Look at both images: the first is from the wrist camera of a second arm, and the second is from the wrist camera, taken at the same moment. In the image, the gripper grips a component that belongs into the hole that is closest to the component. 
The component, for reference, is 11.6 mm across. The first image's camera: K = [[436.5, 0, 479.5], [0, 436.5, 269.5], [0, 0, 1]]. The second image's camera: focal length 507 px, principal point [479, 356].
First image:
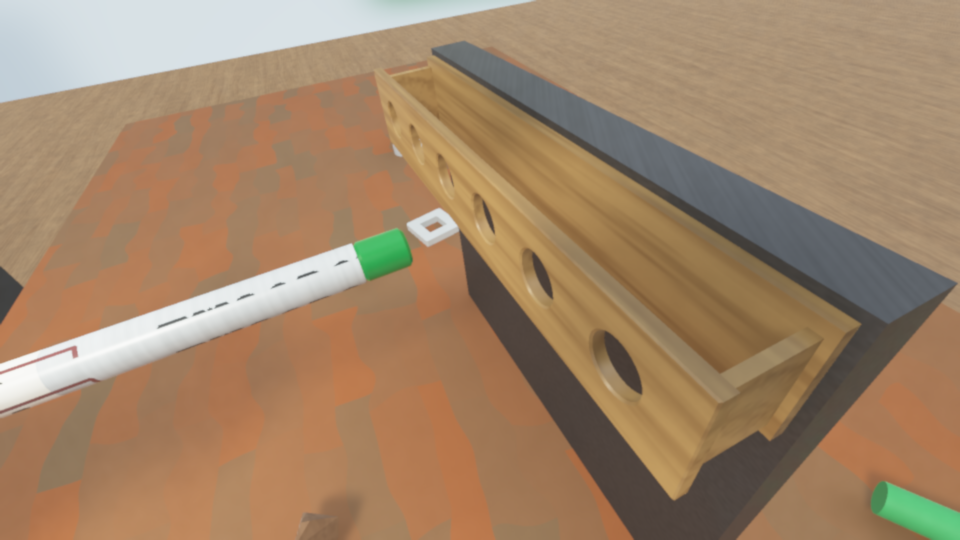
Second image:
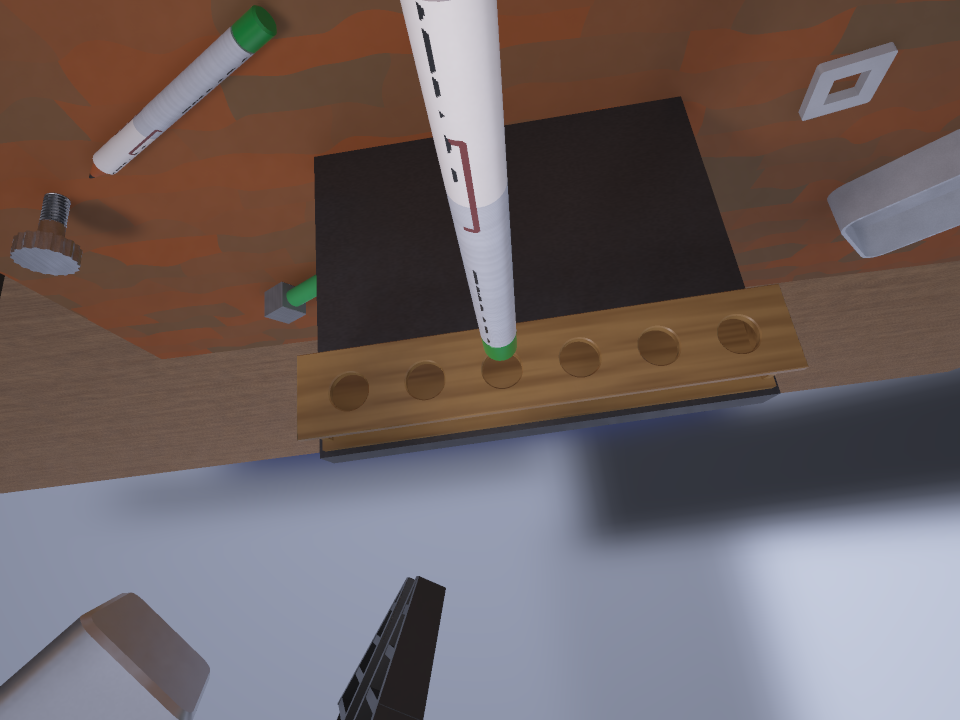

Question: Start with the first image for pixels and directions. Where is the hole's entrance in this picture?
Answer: [482, 219]
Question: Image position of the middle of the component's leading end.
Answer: [406, 246]
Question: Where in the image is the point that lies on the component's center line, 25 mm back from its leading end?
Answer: [320, 276]
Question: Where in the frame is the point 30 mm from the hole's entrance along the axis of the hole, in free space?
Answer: [387, 252]
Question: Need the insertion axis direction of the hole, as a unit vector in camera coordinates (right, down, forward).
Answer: [0.90, -0.35, 0.27]
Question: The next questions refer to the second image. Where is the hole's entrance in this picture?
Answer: [502, 368]
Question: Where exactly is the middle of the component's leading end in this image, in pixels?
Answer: [500, 345]
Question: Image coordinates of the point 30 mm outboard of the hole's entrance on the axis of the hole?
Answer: [498, 341]
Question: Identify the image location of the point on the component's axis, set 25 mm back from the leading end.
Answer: [496, 317]
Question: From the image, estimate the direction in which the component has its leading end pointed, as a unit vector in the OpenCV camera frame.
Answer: [0.09, 0.33, 0.94]
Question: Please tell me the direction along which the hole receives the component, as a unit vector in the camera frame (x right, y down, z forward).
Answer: [0.09, 0.32, 0.94]
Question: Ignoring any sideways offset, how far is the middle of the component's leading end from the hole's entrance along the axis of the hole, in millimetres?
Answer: 24.2 mm
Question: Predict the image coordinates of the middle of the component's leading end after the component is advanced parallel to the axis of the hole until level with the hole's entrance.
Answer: [503, 367]
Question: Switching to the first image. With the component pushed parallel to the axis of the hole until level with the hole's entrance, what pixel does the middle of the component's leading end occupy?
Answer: [482, 219]
